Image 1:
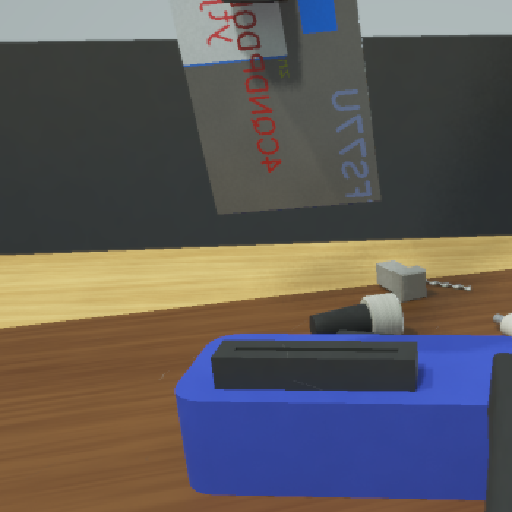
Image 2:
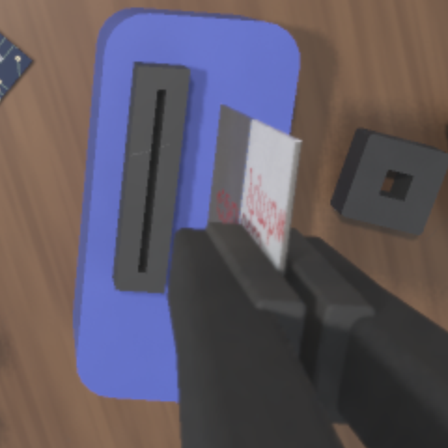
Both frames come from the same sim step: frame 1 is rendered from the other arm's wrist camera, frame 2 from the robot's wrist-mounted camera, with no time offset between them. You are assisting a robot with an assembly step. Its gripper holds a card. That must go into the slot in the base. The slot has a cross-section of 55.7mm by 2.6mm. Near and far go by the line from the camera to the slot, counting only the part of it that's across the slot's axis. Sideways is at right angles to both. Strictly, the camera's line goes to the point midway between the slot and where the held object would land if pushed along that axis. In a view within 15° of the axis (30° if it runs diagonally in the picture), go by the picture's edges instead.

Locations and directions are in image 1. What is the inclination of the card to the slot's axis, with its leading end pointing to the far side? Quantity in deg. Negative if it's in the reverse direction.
3
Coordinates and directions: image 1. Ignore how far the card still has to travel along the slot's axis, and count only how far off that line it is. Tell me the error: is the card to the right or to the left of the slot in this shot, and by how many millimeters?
To the left, 2.3 millimeters
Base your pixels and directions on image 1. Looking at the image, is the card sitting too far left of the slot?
Yes
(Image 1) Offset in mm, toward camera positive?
-8.9 mm
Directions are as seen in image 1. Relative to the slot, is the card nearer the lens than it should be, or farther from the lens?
Farther
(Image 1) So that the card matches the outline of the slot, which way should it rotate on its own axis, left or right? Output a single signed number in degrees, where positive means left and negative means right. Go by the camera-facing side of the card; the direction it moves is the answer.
0
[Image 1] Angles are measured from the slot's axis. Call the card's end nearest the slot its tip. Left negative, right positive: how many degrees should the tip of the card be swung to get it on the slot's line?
-5°
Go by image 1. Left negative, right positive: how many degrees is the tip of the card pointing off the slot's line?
5°
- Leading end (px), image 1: (298, 207)
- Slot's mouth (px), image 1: (316, 349)
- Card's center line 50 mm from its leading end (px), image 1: (270, 42)
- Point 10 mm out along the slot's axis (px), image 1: (314, 322)
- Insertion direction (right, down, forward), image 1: [0.01, 0.92, 0.40]
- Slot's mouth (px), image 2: (151, 183)
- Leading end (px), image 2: (209, 214)
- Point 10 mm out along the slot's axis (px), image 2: (155, 192)
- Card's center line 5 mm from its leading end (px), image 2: (212, 218)
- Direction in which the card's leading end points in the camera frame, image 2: [0.07, -0.19, 0.98]
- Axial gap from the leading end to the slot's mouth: 46.4 mm
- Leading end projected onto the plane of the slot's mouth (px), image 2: (181, 172)
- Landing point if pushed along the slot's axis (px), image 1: (308, 339)
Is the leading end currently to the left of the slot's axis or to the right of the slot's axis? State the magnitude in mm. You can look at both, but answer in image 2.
Right, 9.1 mm
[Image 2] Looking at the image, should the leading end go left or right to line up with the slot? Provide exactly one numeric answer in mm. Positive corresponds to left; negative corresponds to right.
9.1
